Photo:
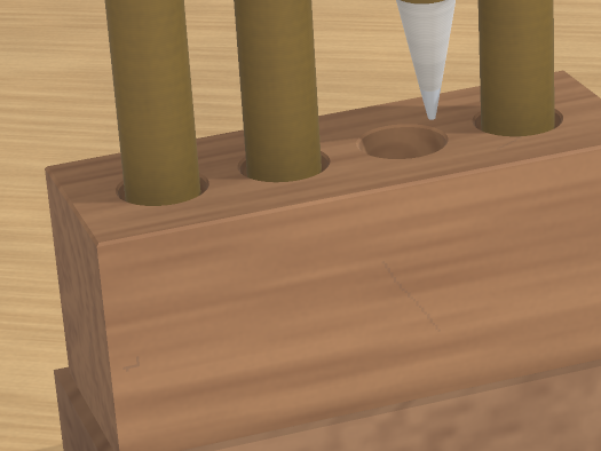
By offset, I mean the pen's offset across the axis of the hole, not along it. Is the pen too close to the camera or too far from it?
Too far

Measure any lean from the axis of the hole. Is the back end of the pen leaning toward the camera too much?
Yes

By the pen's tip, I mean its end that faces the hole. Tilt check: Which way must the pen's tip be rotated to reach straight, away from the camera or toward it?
The tip must be rotated 11° toward the camera.

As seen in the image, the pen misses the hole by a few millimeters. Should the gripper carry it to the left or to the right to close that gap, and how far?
To the left, 3.5 mm

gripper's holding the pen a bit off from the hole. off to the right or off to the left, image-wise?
to the right

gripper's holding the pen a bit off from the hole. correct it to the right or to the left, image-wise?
to the left
